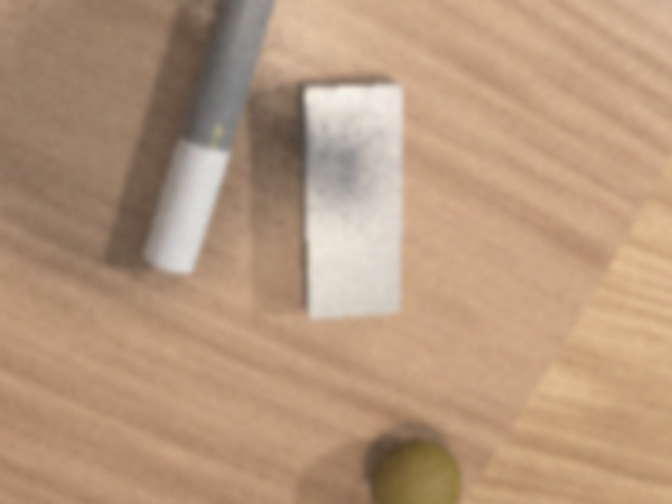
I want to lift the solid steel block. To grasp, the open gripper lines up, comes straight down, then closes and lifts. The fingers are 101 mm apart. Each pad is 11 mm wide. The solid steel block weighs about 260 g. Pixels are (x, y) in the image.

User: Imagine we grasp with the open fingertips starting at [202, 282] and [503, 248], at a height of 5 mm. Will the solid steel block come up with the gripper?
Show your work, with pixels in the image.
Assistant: Way in: clear.
The fingers overlap it by 10 mm from their tips.
Width at the pads: 29 mm
Once gripped, the pads press on it head-on.
Weight: about 260 g
Center of mass: [350, 198], 24 mm horizontally from the middle of where it's gripped
The pads can hold that.
Answer: Yes.
